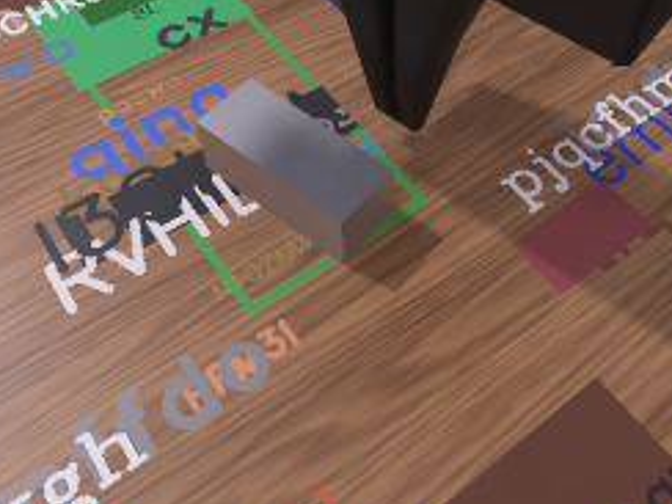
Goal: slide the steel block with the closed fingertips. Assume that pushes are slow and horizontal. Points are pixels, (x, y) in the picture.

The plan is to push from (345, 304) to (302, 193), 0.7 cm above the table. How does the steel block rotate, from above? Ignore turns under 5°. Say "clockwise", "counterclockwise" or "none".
counterclockwise
